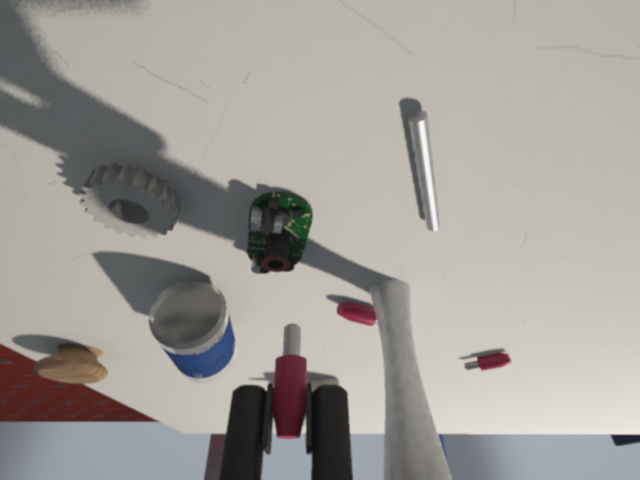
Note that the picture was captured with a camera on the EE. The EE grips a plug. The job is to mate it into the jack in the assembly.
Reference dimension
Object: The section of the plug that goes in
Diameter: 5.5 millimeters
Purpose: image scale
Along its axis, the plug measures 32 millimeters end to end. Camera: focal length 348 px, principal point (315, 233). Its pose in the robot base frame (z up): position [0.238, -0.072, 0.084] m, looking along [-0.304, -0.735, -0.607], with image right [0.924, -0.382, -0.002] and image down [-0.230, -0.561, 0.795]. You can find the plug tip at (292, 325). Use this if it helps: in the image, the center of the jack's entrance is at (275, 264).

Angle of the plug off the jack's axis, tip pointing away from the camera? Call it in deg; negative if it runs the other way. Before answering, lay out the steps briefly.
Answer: If it were straight, the plug would be seen about 68° from end-on
It's seen about 68° from end-on
Its rear end leans 68 - 68 = 0°
=> 0
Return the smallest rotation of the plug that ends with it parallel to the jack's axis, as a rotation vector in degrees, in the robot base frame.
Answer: [-1, 0, 0]
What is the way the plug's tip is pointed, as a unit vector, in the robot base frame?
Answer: [0.00, 0.01, -1.00]
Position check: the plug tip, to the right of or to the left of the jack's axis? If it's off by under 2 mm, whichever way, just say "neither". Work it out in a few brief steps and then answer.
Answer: Tip at (292, 325), jack at (275, 264)
Gap along the axis ≈ 23.4 mm
Pushed straight in, it lands at (295, 265)
Its miss has a component of 19.4 px to the right
Scale that way ≈ 2.72 px/mm
Offset = 19.4 / 2.72 = 7.1 mm
=> right
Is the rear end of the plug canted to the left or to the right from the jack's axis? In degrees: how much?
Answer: 0°
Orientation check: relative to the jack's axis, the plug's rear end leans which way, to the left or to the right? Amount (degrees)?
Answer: 0°
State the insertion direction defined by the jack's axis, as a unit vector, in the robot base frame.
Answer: [0.00, 0.00, -1.00]
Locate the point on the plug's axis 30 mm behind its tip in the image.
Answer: (288, 430)
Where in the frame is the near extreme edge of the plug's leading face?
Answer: (292, 323)
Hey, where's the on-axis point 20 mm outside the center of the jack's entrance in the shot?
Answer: (271, 315)
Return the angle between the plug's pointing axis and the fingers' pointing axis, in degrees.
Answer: 5°
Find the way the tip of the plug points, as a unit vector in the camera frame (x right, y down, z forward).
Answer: [-0.01, -0.80, 0.60]
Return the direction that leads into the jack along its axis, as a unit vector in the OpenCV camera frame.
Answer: [0.00, -0.80, 0.61]
